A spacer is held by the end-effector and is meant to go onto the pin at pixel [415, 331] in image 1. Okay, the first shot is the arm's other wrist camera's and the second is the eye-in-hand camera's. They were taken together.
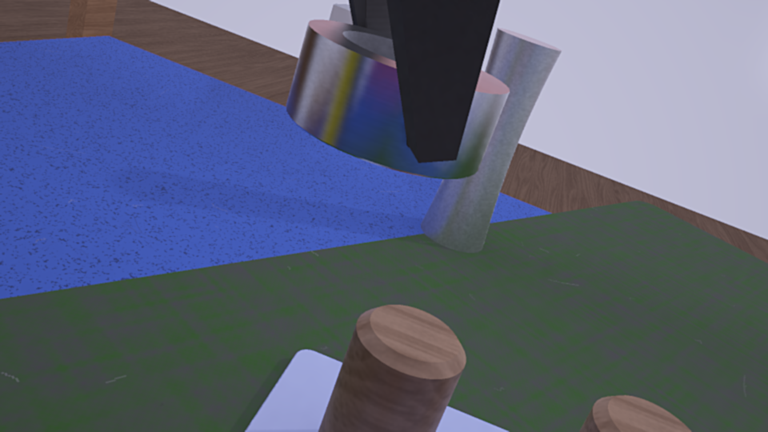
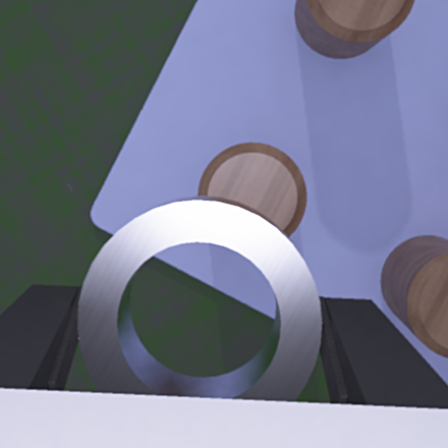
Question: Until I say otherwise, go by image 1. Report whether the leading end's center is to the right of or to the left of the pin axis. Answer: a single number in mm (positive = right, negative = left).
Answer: -16.9

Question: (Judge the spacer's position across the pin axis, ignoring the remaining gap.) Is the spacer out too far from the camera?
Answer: Yes

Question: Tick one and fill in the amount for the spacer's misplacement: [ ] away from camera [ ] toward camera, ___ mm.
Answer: Away from camera, 1.6 mm
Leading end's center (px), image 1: x=383, y=135
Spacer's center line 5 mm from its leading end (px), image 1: x=392, y=107
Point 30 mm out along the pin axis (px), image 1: x=473, y=184
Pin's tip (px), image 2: x=252, y=197
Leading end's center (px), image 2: x=202, y=304
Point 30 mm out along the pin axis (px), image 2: x=256, y=207
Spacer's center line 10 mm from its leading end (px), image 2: x=199, y=317
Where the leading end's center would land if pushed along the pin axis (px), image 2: x=209, y=274
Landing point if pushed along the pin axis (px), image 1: x=330, y=295

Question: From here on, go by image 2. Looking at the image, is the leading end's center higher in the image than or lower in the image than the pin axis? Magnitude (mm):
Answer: Lower, 14.8 mm

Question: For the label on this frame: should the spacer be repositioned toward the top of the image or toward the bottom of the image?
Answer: Top
